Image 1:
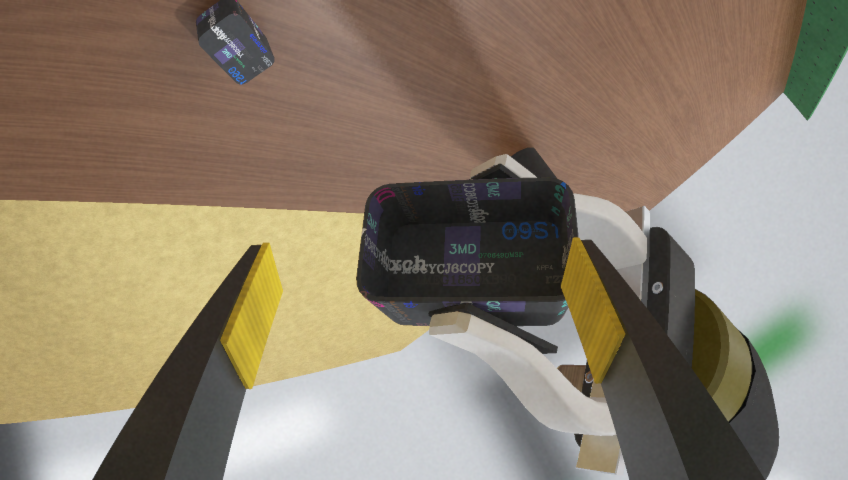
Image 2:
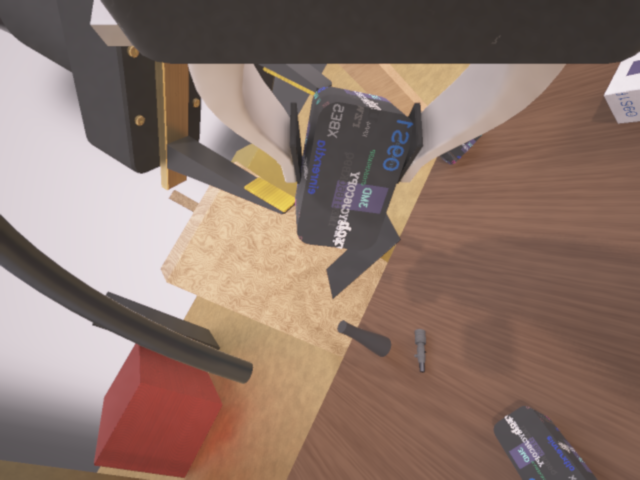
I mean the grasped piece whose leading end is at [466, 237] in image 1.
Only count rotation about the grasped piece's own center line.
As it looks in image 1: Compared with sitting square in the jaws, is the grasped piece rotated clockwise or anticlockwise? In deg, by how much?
Anticlockwise, 11°
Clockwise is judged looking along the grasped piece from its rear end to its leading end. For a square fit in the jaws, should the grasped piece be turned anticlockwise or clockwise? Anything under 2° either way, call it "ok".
Anticlockwise
